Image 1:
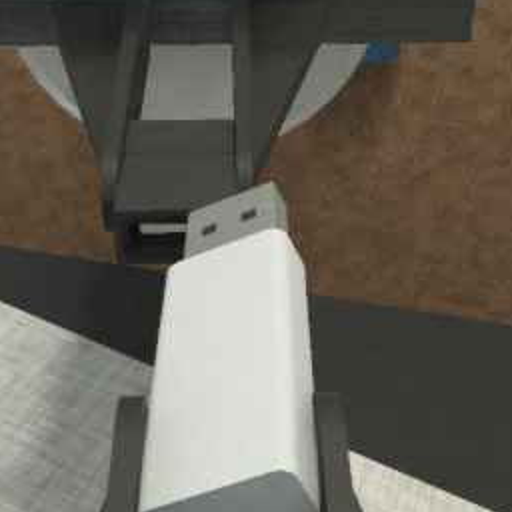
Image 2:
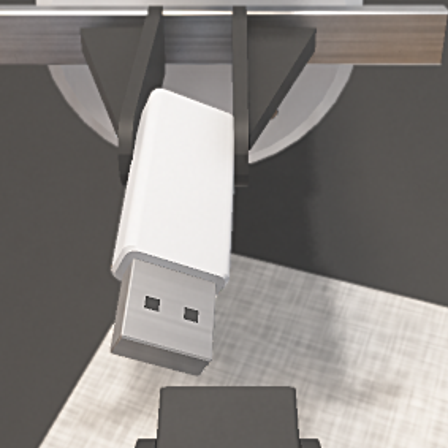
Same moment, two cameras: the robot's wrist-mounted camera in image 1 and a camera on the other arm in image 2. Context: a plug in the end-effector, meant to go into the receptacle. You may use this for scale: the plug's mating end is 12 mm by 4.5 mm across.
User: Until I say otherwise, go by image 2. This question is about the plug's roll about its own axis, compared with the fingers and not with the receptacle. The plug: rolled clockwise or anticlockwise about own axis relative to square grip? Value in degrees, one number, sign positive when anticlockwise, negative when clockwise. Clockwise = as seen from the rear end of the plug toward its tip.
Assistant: 25
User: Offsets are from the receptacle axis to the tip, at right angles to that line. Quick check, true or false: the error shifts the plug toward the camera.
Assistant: True
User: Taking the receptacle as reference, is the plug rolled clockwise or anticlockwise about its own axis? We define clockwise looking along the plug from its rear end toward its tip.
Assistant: anticlockwise
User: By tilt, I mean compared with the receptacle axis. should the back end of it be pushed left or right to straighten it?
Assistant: left
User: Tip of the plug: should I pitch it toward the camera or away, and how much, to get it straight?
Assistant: Toward, 3°
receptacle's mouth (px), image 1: (176, 237)
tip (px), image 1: (237, 209)
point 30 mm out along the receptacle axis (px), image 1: (164, 418)
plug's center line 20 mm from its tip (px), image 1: (234, 315)
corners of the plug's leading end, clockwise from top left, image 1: (187, 212), (273, 179), (287, 207), (203, 238)
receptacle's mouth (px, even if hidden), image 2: (227, 406)
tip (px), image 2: (160, 357)
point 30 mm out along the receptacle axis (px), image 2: (227, 231)
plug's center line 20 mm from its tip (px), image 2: (175, 233)
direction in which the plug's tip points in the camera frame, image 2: [-0.04, 0.70, -0.72]
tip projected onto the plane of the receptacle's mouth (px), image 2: (159, 377)
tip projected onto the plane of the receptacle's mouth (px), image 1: (237, 196)
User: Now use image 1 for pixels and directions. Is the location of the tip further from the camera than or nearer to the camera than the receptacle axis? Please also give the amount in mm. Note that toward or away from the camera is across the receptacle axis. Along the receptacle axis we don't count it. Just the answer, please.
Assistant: 7 mm nearer
